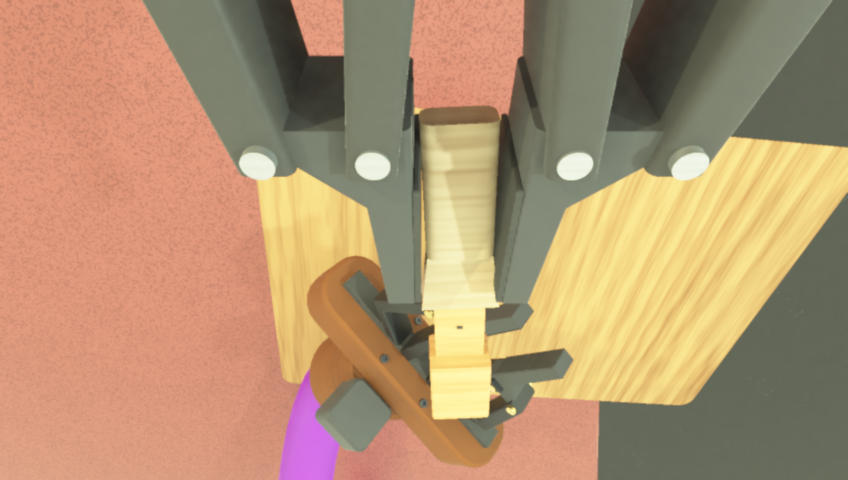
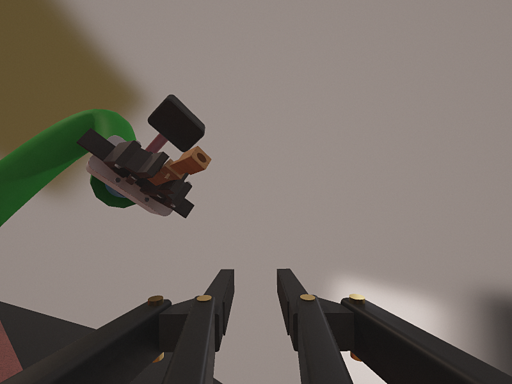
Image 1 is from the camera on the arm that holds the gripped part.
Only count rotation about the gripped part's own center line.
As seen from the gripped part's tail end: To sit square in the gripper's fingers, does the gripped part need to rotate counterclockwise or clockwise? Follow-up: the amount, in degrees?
1 degree clockwise
